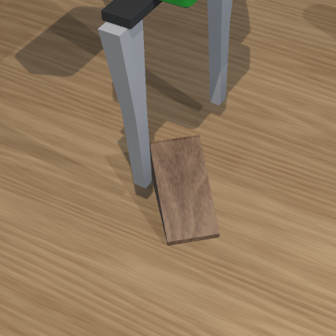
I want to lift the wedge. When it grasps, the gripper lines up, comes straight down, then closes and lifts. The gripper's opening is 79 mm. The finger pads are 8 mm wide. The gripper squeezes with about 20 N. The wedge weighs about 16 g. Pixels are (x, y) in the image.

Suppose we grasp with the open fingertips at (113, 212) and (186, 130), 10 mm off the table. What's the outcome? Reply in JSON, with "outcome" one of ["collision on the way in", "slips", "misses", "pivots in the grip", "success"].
{"outcome": "slips"}
